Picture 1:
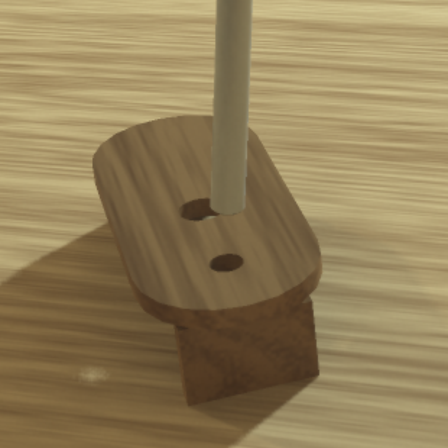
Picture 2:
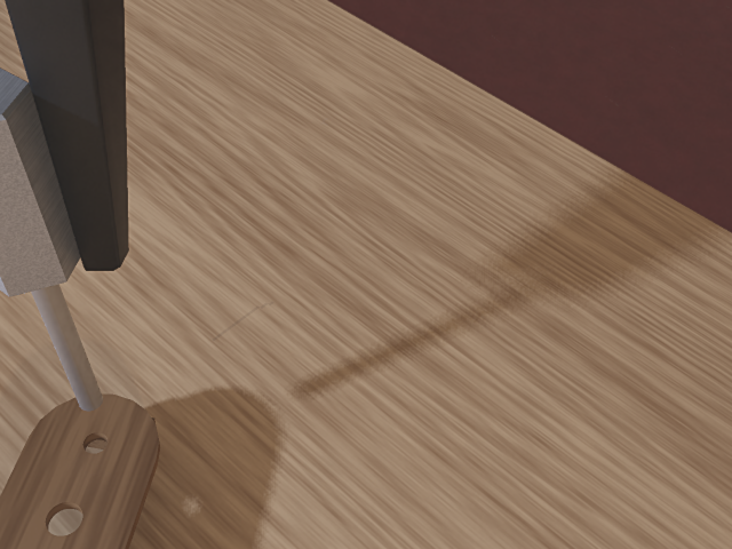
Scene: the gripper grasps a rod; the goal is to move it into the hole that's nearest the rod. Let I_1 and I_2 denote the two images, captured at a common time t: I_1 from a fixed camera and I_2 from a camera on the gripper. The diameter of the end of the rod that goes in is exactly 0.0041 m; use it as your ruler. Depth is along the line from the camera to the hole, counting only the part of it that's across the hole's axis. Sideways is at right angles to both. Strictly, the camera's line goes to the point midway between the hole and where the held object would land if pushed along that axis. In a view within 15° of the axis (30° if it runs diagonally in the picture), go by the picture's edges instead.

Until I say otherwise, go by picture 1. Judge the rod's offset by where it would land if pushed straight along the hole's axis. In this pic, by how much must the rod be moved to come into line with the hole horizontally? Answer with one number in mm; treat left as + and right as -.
+0.9 mm
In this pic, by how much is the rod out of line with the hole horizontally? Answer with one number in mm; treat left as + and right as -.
-0.9 mm
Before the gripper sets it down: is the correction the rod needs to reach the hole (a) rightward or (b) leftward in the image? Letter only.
b
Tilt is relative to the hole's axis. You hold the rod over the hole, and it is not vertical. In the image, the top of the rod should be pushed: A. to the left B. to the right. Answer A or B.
A
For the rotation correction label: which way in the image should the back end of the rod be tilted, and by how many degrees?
Left, 7°
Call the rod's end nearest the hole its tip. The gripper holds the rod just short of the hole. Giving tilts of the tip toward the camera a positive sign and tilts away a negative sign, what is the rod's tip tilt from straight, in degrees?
-2°
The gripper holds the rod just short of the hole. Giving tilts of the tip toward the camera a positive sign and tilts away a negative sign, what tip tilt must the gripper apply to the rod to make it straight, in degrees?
+2°
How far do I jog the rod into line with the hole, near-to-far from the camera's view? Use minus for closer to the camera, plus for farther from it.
+2.8 mm
